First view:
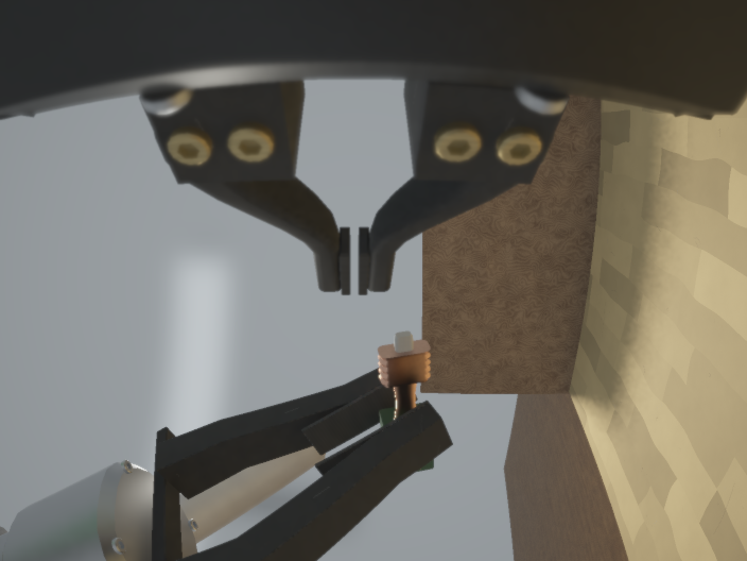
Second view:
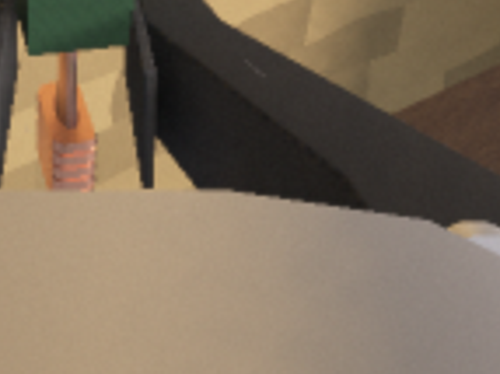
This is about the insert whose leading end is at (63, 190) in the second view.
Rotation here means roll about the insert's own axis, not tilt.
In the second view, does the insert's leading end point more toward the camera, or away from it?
away
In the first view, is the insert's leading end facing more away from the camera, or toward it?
toward
